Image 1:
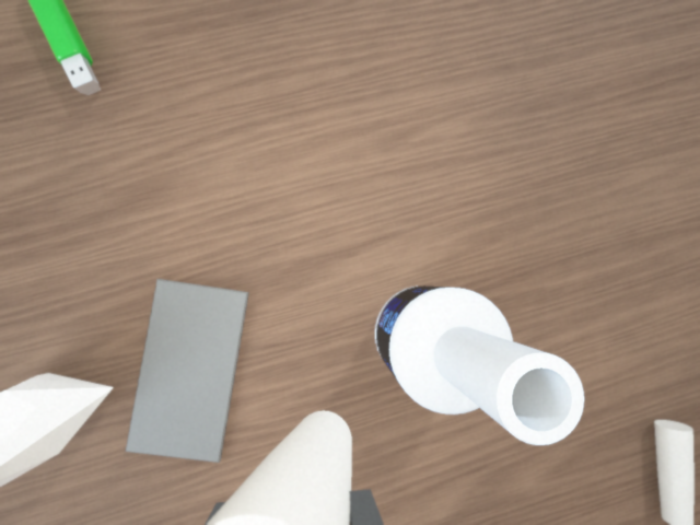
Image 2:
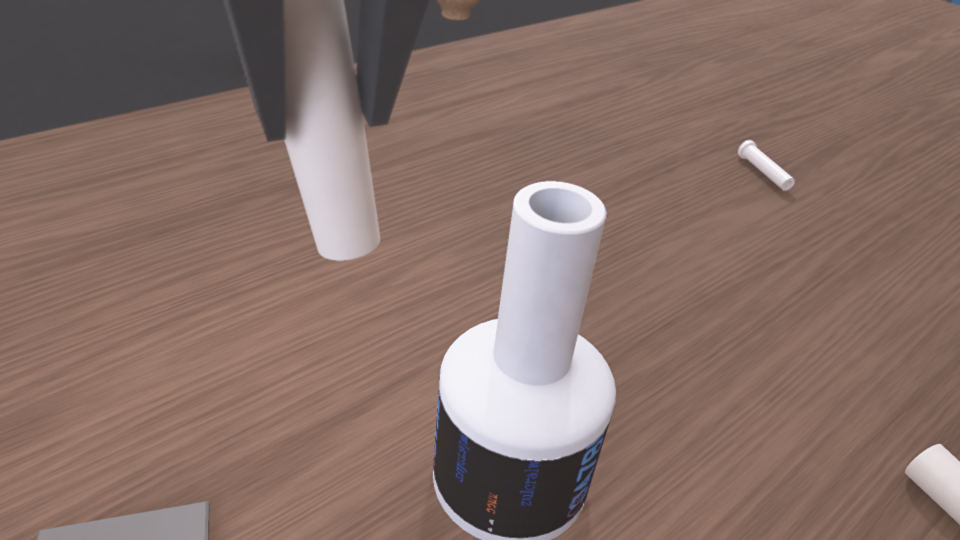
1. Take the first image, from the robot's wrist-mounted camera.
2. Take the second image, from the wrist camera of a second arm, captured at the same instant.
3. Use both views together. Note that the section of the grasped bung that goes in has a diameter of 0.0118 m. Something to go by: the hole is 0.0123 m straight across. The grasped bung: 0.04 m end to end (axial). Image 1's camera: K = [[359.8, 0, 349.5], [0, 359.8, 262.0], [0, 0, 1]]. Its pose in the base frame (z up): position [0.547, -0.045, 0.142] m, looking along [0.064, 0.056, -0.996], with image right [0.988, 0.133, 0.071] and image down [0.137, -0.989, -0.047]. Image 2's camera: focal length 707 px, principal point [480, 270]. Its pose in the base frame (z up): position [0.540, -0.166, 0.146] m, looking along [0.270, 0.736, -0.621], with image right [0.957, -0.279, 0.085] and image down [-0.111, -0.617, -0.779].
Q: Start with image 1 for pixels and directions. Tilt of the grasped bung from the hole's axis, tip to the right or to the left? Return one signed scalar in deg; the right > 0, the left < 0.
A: 7
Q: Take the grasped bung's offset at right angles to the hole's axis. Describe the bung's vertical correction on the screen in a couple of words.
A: Move it up
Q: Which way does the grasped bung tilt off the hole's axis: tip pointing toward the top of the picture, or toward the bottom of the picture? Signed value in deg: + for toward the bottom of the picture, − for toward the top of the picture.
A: 8
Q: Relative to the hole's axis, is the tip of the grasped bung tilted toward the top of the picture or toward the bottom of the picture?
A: down
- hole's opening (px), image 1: [542, 399]
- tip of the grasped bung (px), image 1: [323, 441]
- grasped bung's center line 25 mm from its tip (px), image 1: [294, 509]
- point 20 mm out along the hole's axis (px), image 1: [627, 446]
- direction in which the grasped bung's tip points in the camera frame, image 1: [0.05, 0.19, 0.98]
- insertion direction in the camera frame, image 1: [-0.07, 0.05, 1.00]
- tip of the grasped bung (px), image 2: [349, 243]
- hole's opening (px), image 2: [560, 205]
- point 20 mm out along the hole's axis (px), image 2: [578, 109]
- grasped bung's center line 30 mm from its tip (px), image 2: [308, 58]
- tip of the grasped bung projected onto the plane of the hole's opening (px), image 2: [349, 262]
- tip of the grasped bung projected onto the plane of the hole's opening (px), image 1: [323, 431]
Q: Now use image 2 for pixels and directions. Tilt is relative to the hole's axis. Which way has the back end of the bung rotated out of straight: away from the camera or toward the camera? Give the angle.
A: Away from the camera, 5°
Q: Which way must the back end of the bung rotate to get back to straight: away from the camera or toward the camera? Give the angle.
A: Toward the camera, 5°
